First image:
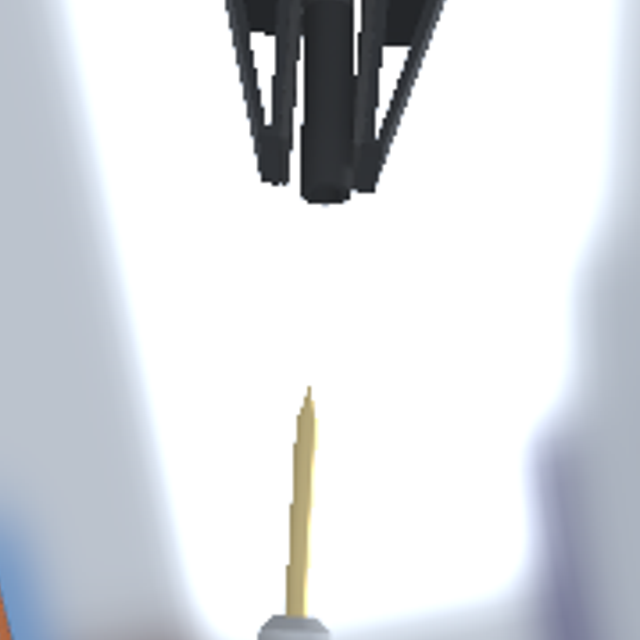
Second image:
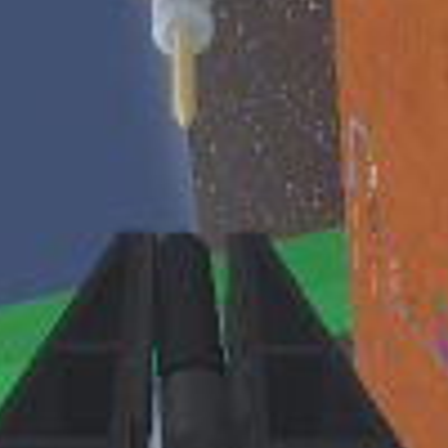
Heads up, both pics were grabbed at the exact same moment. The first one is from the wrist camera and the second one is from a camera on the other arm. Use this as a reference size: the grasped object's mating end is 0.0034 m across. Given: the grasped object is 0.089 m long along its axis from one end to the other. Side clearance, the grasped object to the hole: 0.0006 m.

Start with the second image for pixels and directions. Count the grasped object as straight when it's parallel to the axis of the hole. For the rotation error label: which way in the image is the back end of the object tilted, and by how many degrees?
Right, 3°

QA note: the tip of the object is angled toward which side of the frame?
Left

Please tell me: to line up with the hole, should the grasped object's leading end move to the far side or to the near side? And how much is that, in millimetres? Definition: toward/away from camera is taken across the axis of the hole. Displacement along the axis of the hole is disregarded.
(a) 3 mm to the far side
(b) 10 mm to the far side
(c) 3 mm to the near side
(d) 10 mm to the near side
a

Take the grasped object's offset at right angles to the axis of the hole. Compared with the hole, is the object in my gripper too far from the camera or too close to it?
It's too close to the camera.
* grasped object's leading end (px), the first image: (309, 386)
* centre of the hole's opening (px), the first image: (326, 194)
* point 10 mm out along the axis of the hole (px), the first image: (324, 268)
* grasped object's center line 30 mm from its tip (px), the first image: (296, 601)
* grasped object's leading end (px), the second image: (185, 128)
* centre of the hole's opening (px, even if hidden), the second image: (181, 256)
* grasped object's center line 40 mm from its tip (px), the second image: (182, 17)
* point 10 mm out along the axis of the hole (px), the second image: (176, 212)
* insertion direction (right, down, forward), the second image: [0.06, 0.45, -0.89]
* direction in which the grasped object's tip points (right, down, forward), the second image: [0.01, 0.46, -0.89]
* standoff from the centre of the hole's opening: 27 mm
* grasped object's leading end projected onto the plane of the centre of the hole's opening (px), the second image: (197, 233)
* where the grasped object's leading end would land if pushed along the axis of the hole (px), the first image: (312, 183)
